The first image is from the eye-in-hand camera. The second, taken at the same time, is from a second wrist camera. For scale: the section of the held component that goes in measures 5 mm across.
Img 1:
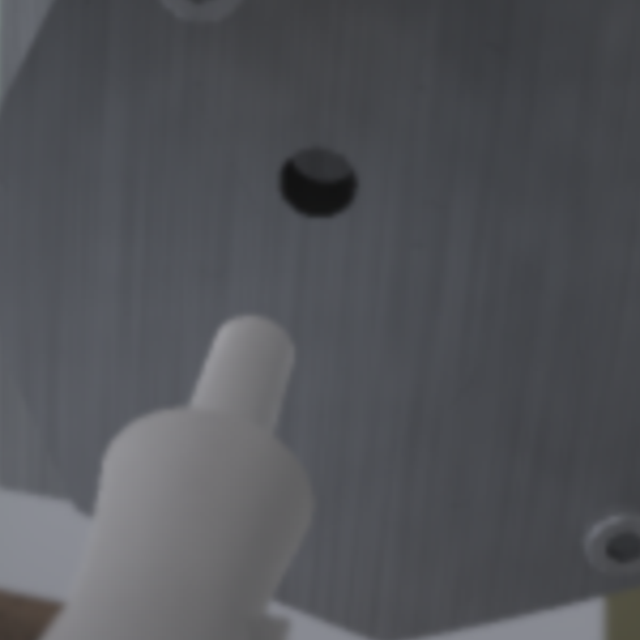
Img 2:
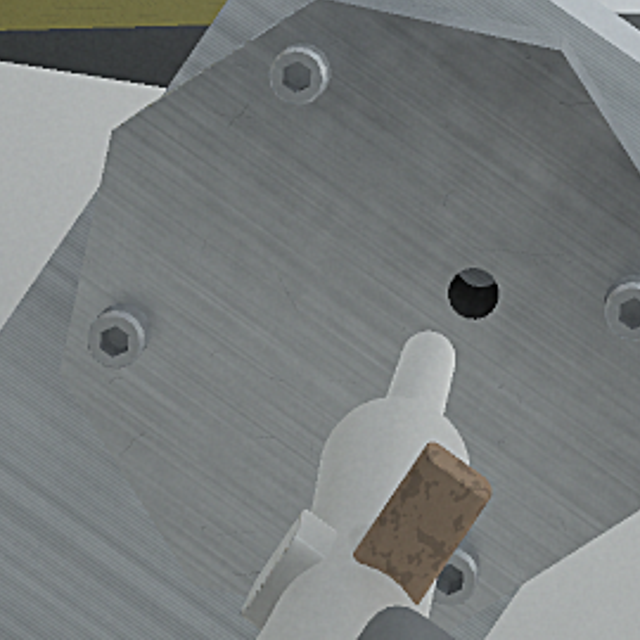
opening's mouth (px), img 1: x=318, y=183
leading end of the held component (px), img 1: x=255, y=348
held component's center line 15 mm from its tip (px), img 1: x=210, y=481
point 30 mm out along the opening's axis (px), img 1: x=273, y=392
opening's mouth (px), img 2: x=473, y=293
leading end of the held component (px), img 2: x=428, y=357
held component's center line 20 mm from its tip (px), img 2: x=384, y=510
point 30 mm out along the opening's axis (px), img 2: x=429, y=491
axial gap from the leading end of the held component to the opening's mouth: 18.7 mm
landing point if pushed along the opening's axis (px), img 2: x=456, y=258
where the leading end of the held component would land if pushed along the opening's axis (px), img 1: x=285, y=226
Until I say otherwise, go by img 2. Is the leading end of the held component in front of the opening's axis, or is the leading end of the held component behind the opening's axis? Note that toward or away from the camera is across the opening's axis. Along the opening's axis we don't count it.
in front
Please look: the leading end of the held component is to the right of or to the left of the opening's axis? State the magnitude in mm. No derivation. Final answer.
left, 2.8 mm
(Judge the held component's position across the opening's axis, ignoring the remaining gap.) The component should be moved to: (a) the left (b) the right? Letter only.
b
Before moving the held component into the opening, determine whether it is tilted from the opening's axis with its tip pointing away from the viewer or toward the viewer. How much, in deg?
away, 2.8 degrees
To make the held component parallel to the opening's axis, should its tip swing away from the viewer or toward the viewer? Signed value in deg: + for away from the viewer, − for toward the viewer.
-2.8
